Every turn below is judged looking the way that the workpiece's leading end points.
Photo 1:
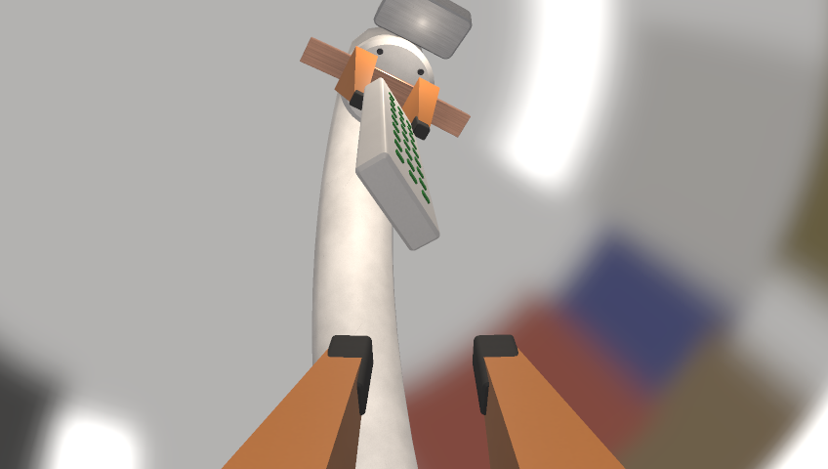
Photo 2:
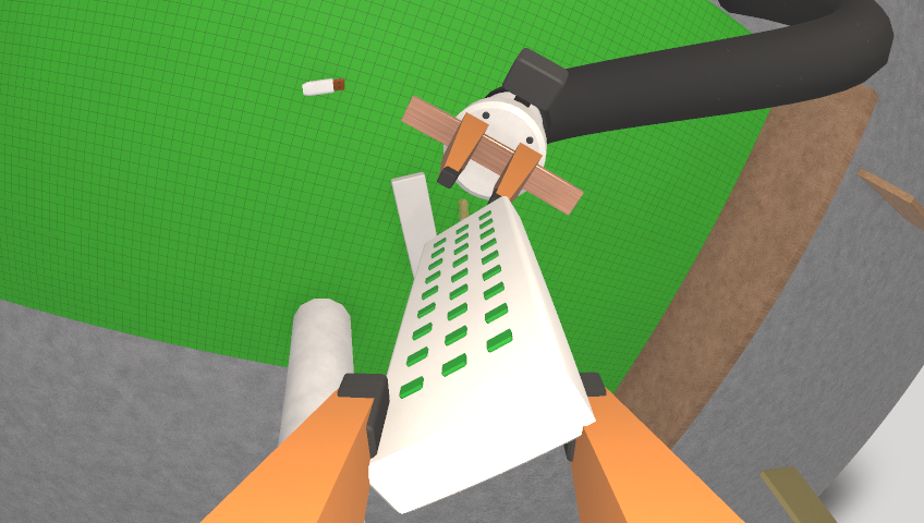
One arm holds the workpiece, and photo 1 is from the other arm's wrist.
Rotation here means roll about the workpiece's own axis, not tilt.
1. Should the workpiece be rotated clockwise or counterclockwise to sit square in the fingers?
Clockwise
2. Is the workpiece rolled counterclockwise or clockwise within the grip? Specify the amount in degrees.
Counterclockwise, 32°
